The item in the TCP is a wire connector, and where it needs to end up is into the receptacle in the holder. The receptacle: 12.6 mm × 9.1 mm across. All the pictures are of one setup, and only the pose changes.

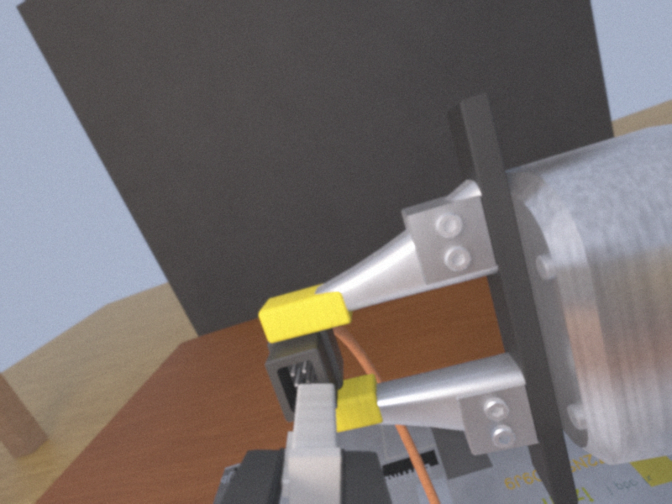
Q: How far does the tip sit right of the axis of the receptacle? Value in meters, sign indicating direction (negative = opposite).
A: 0.004
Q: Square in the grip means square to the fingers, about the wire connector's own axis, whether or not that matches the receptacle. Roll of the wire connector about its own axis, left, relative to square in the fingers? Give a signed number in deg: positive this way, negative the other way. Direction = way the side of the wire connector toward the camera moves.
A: 0.0
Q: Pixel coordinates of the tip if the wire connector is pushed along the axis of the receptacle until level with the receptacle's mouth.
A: (317, 398)

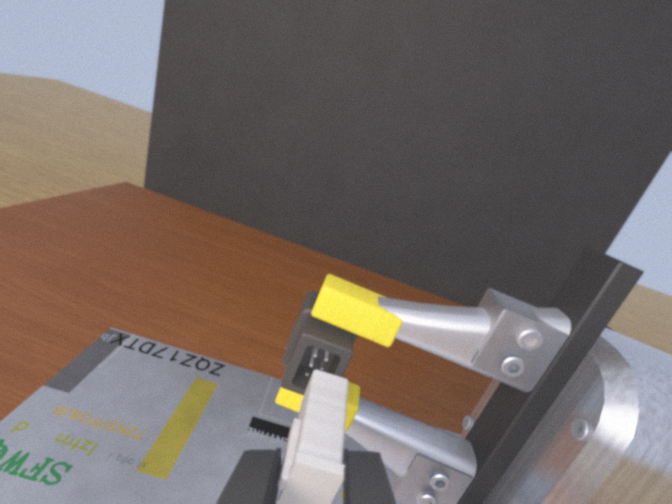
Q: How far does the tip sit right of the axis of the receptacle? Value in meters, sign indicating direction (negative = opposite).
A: 0.003
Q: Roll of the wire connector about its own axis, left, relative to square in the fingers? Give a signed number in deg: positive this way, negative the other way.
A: -17.5
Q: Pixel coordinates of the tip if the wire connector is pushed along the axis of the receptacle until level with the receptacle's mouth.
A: (326, 375)

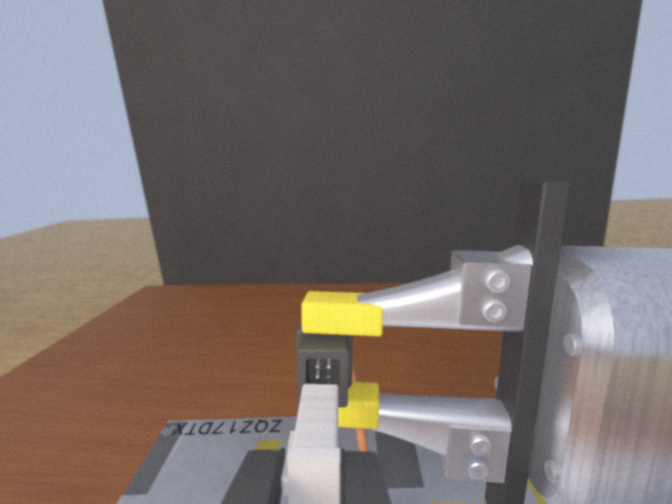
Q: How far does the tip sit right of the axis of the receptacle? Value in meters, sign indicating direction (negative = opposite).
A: 0.000
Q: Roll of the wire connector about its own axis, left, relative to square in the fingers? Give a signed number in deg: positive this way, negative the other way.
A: 0.0
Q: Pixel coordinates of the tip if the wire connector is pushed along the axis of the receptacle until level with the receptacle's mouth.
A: (322, 379)

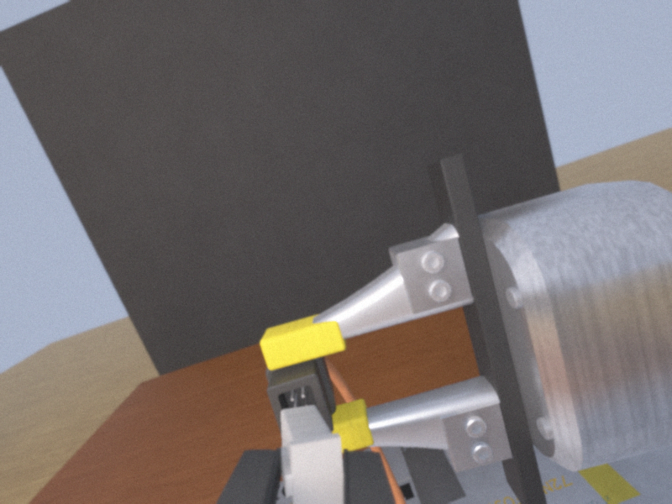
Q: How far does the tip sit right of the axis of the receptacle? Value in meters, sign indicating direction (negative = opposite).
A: 0.000
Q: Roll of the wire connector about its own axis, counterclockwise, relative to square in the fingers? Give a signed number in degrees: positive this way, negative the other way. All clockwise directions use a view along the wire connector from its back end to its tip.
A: 4.7
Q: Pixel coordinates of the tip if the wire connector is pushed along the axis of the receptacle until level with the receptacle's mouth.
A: (300, 410)

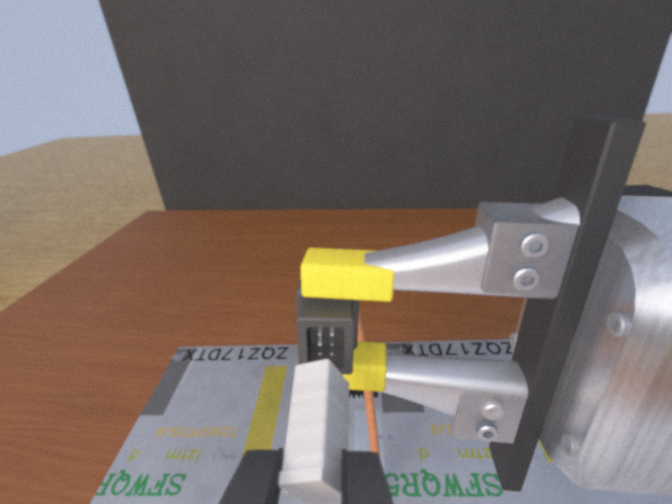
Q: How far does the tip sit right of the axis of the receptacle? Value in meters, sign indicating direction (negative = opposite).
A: 0.000
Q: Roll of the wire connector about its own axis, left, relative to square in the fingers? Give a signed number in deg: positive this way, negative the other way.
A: 24.2
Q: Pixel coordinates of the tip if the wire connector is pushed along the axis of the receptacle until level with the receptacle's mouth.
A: (324, 353)

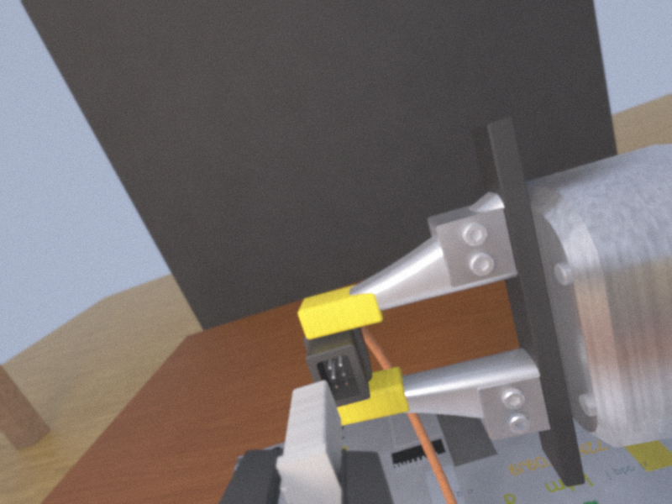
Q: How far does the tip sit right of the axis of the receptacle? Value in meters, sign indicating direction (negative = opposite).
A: -0.005
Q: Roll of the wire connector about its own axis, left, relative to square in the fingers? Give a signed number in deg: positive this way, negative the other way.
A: 18.9
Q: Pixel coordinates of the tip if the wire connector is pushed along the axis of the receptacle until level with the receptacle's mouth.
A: (320, 376)

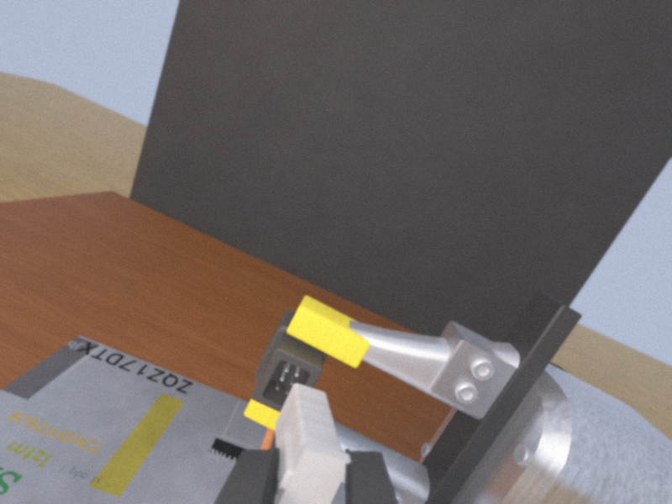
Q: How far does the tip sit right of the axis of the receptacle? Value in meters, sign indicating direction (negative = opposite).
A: 0.005
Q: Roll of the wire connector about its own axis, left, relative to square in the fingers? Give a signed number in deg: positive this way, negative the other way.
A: -24.9
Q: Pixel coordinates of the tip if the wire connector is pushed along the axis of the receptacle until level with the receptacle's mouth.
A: (304, 382)

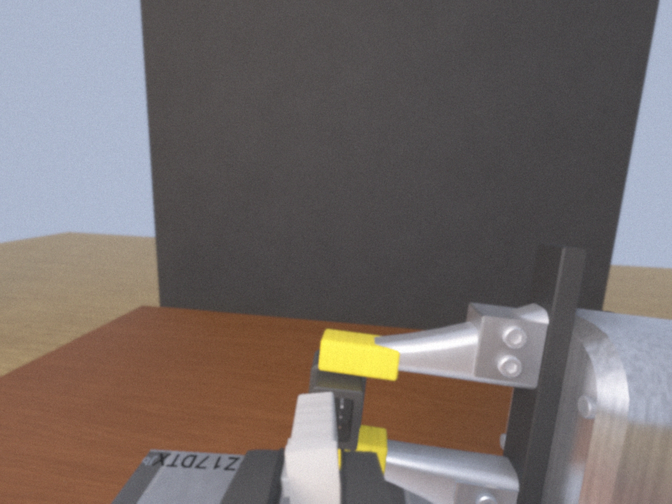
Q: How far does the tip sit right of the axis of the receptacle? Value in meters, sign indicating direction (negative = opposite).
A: -0.004
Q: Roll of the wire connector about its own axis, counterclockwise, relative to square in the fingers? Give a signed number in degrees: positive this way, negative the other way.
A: 5.4
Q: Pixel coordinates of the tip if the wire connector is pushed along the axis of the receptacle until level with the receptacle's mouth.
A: (320, 394)
